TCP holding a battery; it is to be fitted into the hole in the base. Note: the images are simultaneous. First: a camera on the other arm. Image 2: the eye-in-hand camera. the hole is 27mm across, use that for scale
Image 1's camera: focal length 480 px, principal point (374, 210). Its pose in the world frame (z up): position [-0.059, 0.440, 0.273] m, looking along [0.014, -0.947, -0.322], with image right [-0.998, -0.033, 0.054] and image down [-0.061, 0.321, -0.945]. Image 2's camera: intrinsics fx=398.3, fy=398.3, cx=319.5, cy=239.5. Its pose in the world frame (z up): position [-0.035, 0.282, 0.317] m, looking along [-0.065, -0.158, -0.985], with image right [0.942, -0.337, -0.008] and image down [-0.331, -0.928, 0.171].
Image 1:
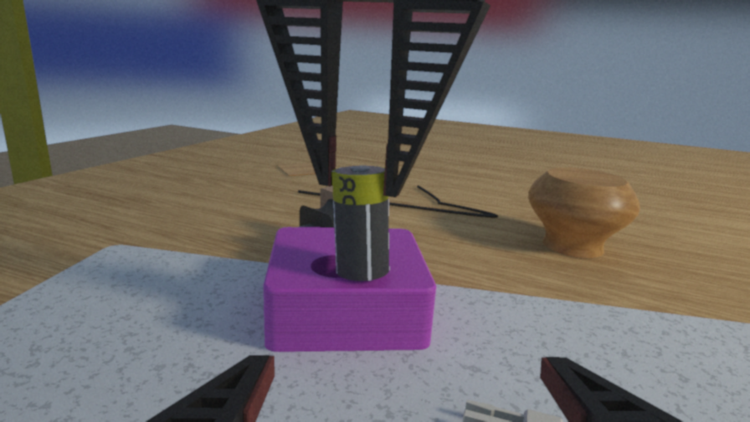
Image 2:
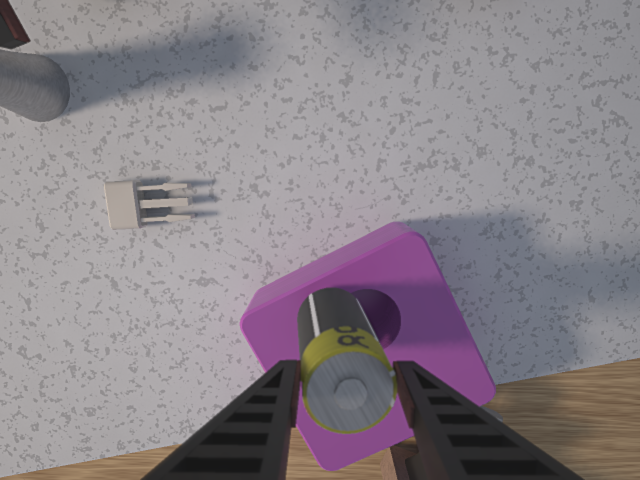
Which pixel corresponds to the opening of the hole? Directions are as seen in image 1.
(337, 265)
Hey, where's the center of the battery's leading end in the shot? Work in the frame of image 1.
(362, 270)
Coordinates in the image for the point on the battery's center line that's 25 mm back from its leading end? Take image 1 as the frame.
(361, 221)
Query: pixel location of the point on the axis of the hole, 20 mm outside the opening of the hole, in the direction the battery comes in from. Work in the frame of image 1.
(338, 228)
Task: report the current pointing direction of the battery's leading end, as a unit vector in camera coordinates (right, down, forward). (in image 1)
[0.02, 0.96, 0.26]
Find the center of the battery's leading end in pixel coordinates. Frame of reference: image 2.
(330, 318)
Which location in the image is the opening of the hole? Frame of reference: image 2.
(367, 321)
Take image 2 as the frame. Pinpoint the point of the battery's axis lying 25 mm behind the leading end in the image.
(338, 348)
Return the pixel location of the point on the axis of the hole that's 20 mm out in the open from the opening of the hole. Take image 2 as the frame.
(373, 343)
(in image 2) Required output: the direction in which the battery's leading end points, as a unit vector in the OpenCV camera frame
[-0.08, -0.20, 0.98]
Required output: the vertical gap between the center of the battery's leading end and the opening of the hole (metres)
0.0013 m
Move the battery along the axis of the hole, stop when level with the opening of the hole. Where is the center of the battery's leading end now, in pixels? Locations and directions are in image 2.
(330, 317)
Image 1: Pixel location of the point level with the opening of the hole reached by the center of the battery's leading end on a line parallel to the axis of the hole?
(362, 273)
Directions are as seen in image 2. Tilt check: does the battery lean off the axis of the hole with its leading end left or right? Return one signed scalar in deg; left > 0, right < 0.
+5
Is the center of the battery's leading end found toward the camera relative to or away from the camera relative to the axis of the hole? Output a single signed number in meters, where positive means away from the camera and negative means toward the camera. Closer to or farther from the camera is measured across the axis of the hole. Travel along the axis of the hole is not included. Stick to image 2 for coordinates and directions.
-0.0042
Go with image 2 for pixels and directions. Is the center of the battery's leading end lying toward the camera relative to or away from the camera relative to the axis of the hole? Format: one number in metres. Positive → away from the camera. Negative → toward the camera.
-0.0042
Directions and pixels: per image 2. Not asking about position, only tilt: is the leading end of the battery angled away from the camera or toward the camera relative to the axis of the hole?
Toward
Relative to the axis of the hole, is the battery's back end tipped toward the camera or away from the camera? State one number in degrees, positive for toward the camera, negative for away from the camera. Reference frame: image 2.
-3
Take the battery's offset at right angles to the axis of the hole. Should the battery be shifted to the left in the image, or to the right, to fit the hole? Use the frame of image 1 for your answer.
It should be shifted to the left.
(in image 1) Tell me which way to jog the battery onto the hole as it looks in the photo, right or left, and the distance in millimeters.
Left, 12.7 millimeters
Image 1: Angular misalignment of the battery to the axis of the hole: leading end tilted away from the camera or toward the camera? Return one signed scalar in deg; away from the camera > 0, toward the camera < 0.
-4
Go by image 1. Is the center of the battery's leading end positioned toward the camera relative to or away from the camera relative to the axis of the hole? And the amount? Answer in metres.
Toward, 0.0073 m
